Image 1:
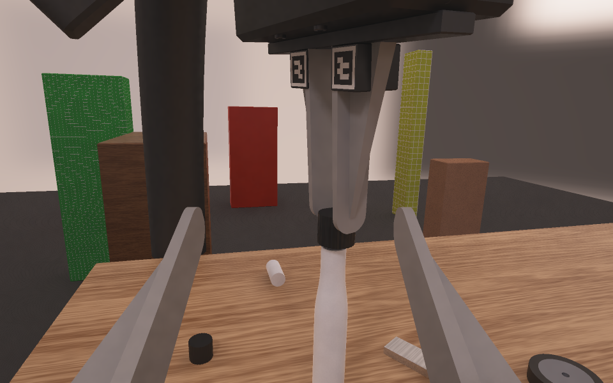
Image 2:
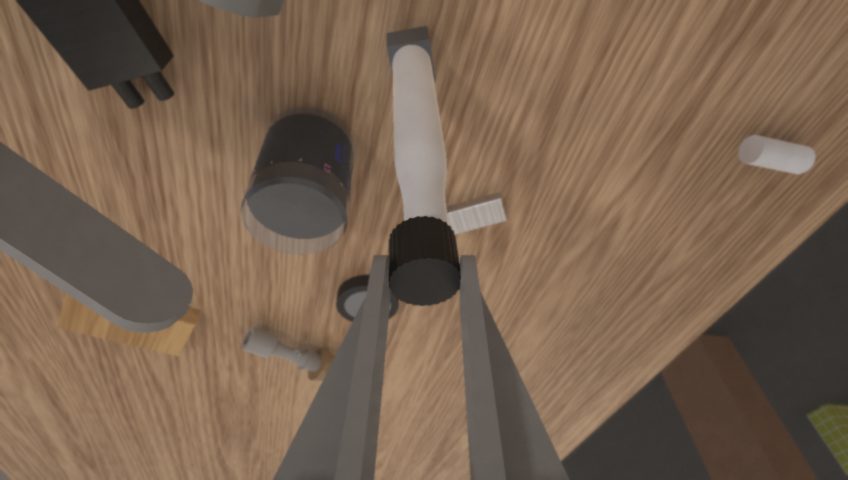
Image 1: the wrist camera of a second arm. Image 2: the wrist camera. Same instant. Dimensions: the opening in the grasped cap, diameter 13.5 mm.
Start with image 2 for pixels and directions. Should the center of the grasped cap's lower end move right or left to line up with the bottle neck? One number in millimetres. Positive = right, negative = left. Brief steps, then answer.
Leading end at (422, 241), bottle neck at (427, 234)
Gap along the axis ≈ 2.6 mm
Pushed straight on, it lands at (421, 234)
Its miss has a component of 5.6 px left
Scale that way ≈ 3.48 px/mm
Offset = 5.6 / 3.48 = 1.6 mm
So: 1.6
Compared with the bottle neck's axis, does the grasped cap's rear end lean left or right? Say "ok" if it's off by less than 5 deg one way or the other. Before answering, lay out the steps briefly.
Leading end at (422, 241)
10 mm back along its center line: (424, 267)
If it were straight, that would be at (424, 267)
The difference has a component of 0.0 px right
At about 3.74 px/mm, that's 0.0 / 3.74 = 0.0 mm
Its rear end leans asin(0.0 / 10) = 0° that way
So: ok
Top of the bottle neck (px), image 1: (333, 245)
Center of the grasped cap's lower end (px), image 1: (335, 242)
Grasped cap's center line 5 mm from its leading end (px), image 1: (336, 232)
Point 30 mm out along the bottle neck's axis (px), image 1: (336, 189)
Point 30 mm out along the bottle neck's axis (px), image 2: (435, 320)
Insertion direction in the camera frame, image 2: [-0.07, -0.69, 0.72]
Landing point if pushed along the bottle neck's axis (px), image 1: (335, 246)
